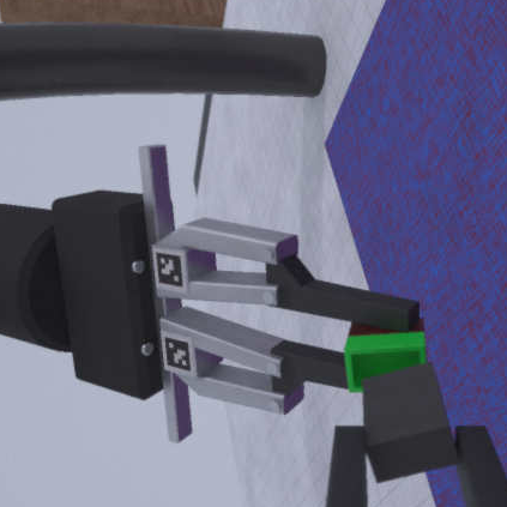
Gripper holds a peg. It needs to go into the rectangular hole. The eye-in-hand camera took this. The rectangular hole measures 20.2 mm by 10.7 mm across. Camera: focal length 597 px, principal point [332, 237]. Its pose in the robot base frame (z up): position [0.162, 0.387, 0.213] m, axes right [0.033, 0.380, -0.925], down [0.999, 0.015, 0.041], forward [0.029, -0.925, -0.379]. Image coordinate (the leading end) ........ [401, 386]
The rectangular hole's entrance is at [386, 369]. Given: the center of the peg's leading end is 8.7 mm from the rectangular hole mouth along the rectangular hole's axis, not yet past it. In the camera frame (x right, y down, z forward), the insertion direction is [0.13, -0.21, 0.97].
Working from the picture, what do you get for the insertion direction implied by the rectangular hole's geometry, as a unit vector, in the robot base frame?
[-0.18, -0.85, -0.50]
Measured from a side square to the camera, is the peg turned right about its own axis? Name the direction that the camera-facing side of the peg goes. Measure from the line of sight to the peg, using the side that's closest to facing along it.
no
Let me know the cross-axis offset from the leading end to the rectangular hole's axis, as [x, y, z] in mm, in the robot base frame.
[-1.1, -2.2, 4.1]
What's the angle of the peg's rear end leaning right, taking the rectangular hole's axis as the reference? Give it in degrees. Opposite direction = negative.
6
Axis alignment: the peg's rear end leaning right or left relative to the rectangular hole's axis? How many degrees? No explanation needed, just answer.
right, 6°
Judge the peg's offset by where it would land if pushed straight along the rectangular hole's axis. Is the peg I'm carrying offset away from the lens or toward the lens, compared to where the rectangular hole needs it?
It's offset away from the lens.
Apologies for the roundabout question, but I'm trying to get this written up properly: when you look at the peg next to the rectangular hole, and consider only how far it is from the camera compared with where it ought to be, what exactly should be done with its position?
Move it closer to the camera
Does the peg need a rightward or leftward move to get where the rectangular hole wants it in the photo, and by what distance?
Leftward, 4.7 mm
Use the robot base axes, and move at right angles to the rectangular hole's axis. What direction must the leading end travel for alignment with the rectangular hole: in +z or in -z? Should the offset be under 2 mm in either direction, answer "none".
+z
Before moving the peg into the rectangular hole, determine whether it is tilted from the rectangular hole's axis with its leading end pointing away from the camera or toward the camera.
toward
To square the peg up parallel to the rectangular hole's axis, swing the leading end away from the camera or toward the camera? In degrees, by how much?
away, 4°
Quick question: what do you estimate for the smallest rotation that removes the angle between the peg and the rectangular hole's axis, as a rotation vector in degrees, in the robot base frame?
[5, -3, 3]
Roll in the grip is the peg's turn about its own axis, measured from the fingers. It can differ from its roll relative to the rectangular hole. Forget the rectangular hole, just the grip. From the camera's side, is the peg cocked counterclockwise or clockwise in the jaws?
counterclockwise
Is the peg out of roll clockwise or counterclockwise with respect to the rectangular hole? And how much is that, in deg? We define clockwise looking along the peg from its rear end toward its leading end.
counterclockwise, 10°
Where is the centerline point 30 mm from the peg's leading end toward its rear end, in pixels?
[411, 453]
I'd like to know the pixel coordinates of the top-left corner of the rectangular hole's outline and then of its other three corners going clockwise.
[350, 354], [419, 350], [422, 384], [354, 387]
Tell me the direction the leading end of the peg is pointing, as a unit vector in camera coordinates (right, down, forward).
[0.03, -0.28, 0.96]
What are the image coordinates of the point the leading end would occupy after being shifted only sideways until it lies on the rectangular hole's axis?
[385, 382]
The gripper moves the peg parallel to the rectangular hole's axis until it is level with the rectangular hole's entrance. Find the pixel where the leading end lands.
[402, 373]
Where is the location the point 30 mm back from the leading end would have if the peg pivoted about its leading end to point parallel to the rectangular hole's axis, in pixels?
[399, 445]
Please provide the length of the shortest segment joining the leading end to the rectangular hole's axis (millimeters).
4.7 mm
